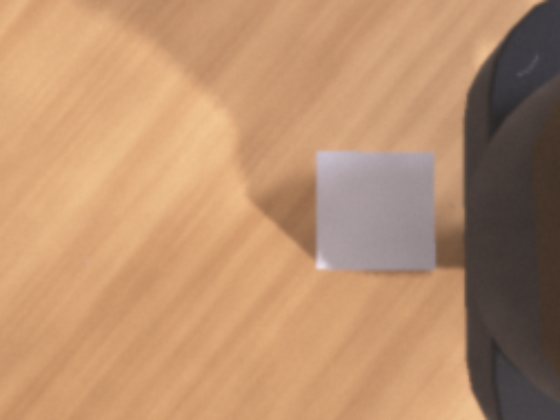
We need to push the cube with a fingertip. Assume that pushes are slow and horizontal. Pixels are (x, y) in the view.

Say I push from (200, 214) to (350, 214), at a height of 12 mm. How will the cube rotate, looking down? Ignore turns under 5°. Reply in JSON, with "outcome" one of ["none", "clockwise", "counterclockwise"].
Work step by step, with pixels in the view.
In the view, it goes mostly right.
The center of mass is at (372, 213).
The push's line passes through the center of mass.
Pushing right, through the center of mass, slides it with almost no turn.
Answer: {"outcome": "none"}
